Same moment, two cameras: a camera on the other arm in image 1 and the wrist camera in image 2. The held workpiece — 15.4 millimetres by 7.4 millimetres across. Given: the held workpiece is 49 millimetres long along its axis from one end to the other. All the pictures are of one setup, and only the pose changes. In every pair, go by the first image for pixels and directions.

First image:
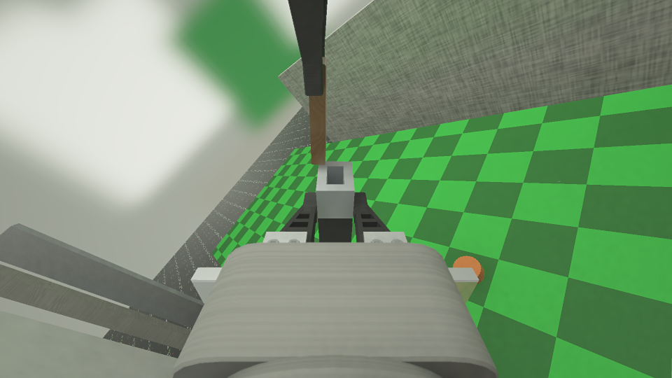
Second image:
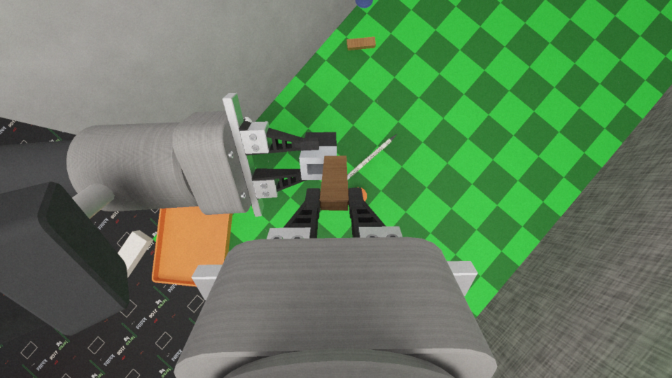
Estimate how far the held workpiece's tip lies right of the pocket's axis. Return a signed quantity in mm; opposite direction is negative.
-8.7
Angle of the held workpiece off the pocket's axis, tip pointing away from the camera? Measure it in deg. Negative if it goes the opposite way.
+1.1
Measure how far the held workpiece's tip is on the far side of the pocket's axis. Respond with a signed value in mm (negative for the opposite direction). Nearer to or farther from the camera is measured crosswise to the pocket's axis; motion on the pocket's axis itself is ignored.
+12.9
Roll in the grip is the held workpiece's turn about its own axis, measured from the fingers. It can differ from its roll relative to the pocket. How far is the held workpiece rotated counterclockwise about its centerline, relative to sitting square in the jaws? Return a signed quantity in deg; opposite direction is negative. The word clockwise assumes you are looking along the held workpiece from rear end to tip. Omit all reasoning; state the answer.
0.0

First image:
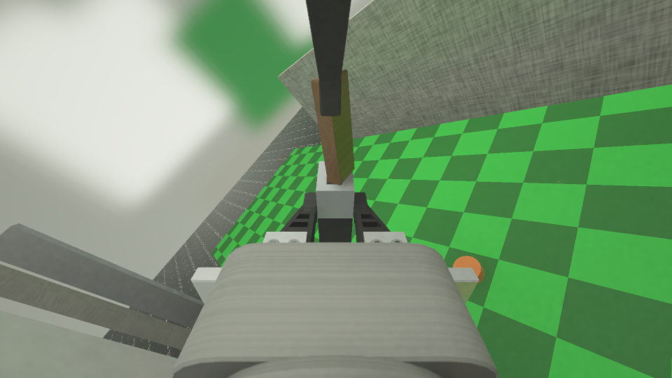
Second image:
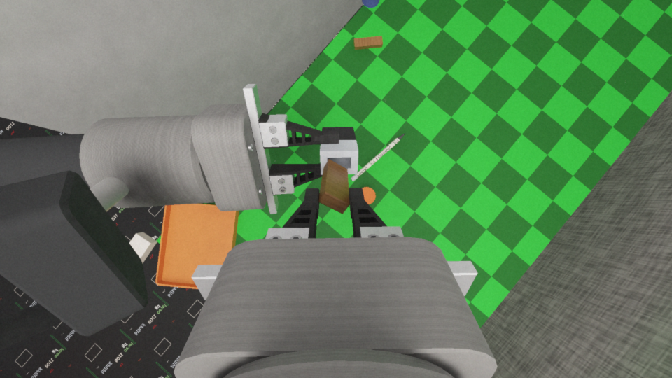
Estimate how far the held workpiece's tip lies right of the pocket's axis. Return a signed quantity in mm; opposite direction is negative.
+3.4
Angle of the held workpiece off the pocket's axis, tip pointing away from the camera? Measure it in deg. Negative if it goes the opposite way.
+1.7
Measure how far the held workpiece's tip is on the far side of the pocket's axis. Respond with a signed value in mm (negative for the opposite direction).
-2.5
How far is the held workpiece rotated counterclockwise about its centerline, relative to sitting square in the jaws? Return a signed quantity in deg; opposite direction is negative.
-30.8

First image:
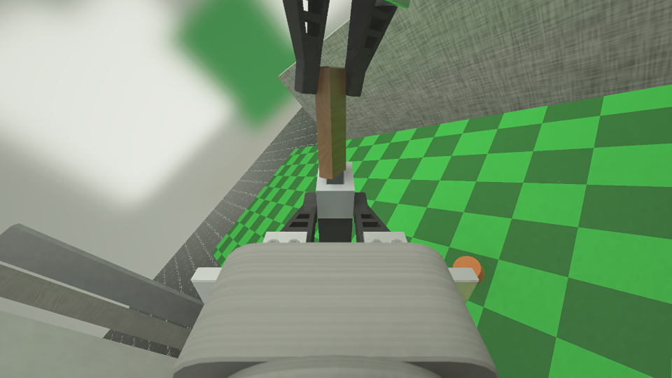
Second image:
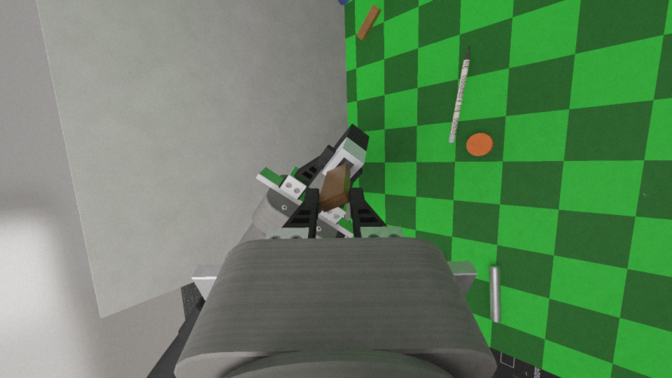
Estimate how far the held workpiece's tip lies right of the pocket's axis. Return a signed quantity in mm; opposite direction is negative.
-1.1
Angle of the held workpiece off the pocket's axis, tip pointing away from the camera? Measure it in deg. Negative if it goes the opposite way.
-14.0
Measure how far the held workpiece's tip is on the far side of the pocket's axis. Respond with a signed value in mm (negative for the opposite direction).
-2.4
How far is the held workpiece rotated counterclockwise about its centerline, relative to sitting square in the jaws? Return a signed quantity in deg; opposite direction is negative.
+25.8

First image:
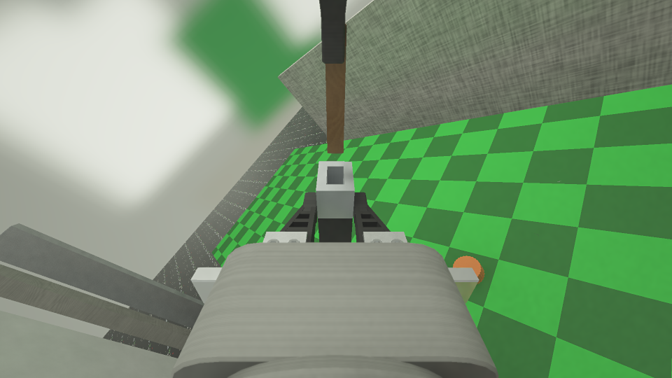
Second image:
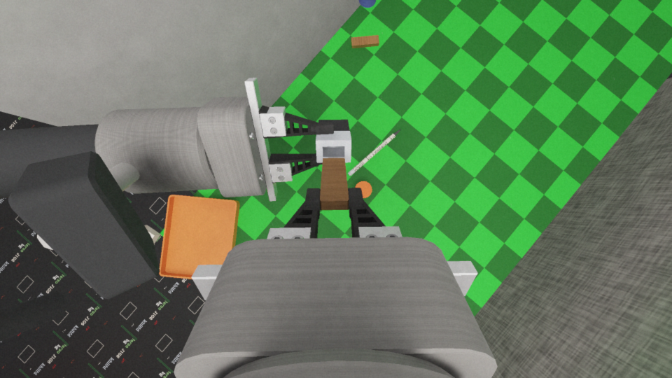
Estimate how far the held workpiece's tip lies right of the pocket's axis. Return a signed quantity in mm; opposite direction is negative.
0.0
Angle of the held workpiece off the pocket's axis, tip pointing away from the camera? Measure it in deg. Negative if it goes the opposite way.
0.0
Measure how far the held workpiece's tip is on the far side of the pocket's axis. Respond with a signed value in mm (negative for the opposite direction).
0.0
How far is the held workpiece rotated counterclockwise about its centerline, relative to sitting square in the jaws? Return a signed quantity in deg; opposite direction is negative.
0.0

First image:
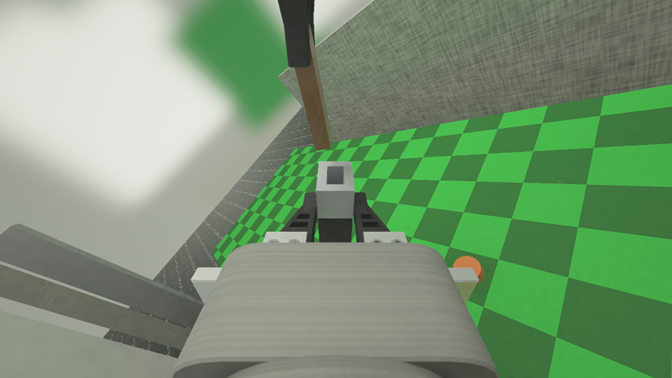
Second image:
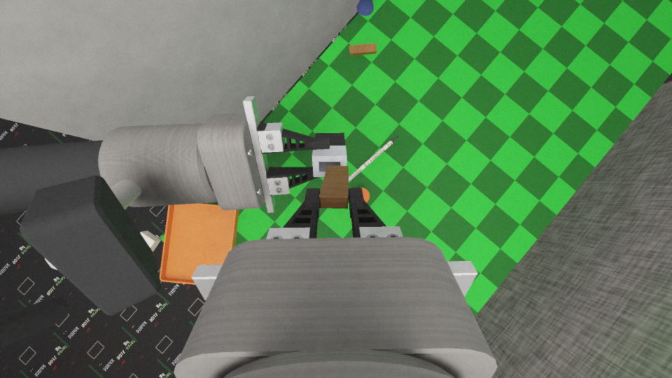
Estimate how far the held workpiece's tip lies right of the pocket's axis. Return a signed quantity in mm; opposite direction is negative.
-5.7
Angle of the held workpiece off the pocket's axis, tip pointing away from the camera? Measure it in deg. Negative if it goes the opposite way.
+3.6
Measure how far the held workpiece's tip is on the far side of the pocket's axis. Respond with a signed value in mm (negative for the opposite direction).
+6.4
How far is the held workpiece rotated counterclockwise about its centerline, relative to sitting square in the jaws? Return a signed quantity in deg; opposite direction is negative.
-0.3

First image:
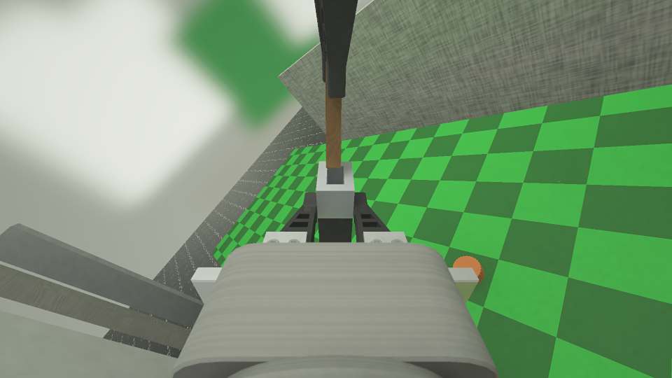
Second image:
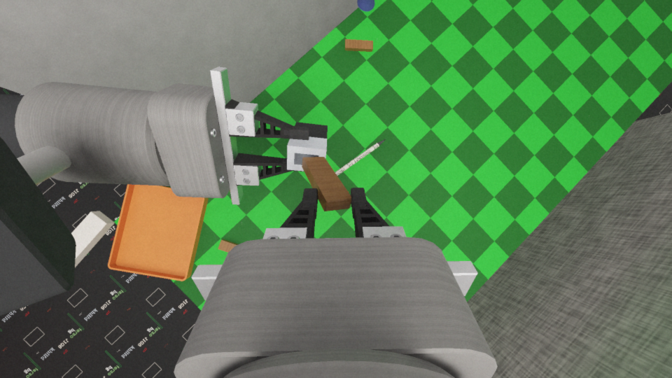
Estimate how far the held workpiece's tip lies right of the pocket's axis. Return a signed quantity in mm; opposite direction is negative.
-0.8
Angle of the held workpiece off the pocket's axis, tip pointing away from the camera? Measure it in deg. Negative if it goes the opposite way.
-20.5
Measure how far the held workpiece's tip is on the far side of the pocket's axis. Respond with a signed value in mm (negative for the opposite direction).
+4.7
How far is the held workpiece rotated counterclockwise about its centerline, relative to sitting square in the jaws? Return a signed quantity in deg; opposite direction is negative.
-10.7
